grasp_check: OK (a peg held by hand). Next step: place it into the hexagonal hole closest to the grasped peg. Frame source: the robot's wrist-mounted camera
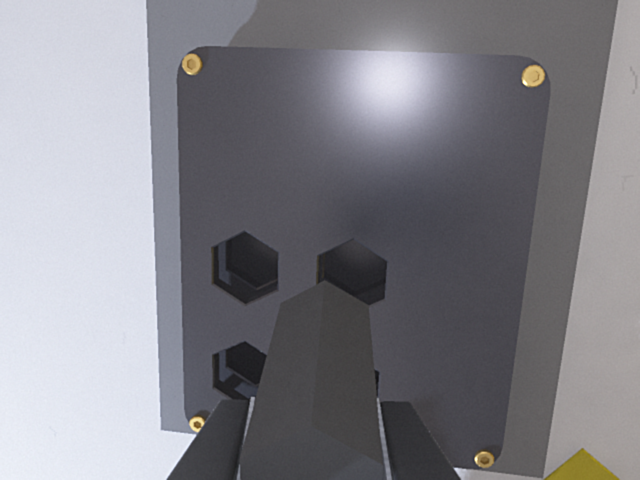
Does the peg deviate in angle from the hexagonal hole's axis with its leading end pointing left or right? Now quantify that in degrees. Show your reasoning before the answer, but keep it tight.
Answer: Leading end at [324, 327]
50 mm back along its center line: [313, 460]
If it were straight, that would be at [282, 450]
The difference has a component of 32.4 px right
At about 6.21 px/mm, that's 32.4 / 6.21 = 5.2 mm
Its rear end leans asin(5.2 / 50) = 6° that way, so its leading end points left
Final answer: 6° left

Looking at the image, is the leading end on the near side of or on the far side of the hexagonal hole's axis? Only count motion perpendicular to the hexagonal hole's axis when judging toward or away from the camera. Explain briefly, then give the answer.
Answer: Leading end at [324, 327], hexagonal hole at [351, 277]
Gap along the axis ≈ 49.6 mm
Pushed straight in, it lands at [345, 265]
Its miss has a component of 10.2 px to the near side
Scale that way ≈ 2.96 px/mm
Offset = 10.2 / 2.96 = 3.4 mm
Final answer: Near side

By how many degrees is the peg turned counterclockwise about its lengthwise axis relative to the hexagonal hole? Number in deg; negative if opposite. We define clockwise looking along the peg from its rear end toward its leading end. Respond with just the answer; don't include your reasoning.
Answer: 2

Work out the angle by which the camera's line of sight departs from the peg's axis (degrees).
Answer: 25
